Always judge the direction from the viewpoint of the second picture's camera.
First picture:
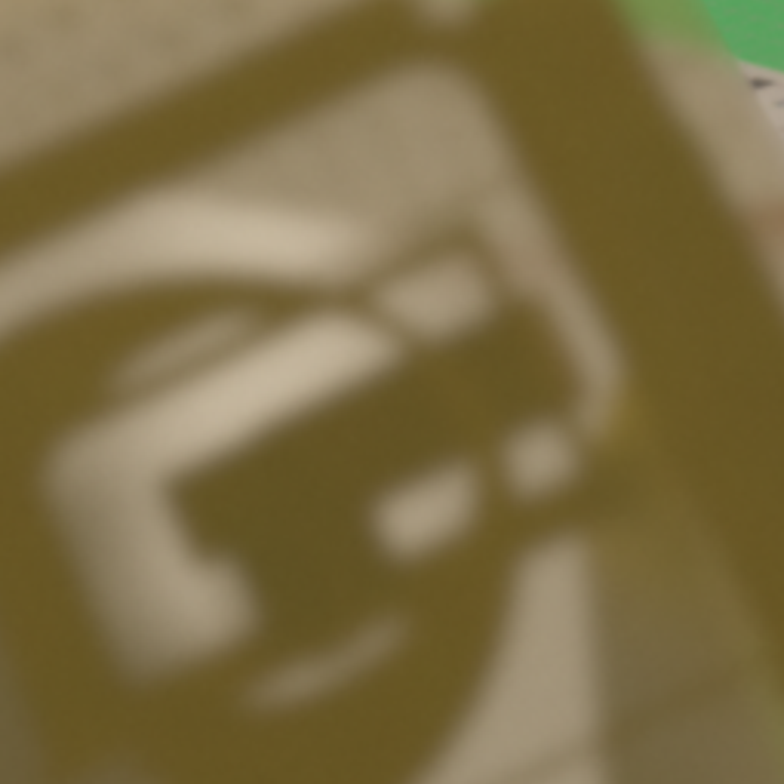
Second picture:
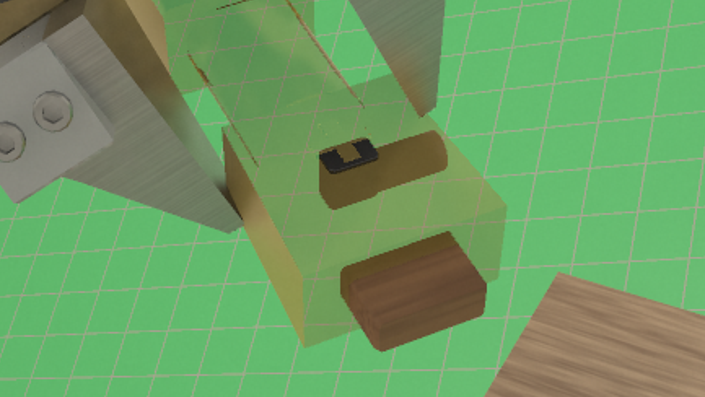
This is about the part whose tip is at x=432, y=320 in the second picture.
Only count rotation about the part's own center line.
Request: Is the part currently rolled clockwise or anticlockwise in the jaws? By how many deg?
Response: Clockwise, 25.3 degrees

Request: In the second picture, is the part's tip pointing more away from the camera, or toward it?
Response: Toward

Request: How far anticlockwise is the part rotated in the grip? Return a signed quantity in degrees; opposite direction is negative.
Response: -25.3
